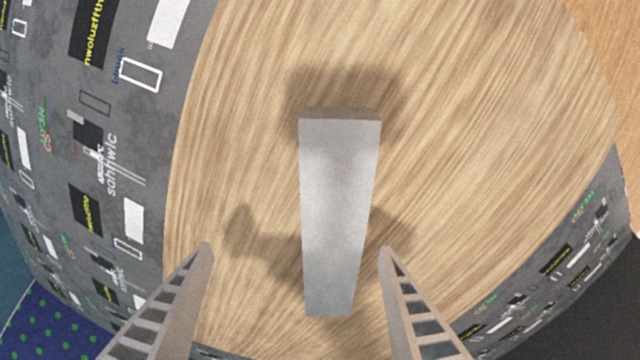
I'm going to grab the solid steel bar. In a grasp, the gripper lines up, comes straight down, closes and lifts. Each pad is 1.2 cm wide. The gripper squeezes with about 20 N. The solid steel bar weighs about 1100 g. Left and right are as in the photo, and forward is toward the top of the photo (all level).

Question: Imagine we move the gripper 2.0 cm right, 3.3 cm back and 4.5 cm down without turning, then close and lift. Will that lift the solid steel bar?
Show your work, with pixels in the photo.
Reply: Open fingertips: (273, 237) and (388, 237)
Their height above the table: 1.2 cm
Way in: clear.
The fingers overlap it by 1.1 cm from their tips.
Width at the pads: 3.7 cm
Once gripped, the pads press on it head-on.
Weight: about 1100 g
Center of mass: (331, 239), 0.1 cm horizontally from the middle of where it's gripped
The pads can hold that.
Answer: Yes
